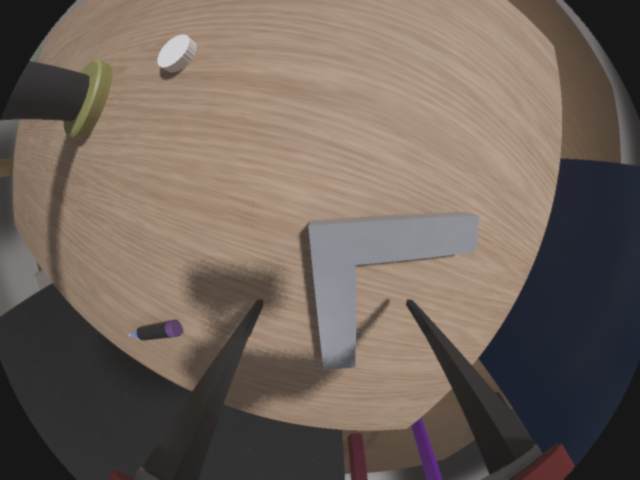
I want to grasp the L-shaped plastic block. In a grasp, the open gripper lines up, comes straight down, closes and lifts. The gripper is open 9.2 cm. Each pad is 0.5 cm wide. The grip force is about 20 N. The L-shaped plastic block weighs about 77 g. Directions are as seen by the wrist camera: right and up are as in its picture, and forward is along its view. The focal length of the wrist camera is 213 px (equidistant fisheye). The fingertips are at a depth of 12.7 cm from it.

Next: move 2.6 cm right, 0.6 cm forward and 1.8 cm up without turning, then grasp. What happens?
It's held firmly, and lifts cleanly.

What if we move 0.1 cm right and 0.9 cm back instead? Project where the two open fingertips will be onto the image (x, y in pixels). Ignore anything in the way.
(261, 306) and (413, 305)

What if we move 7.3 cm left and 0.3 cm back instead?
(170, 293) and (291, 306)
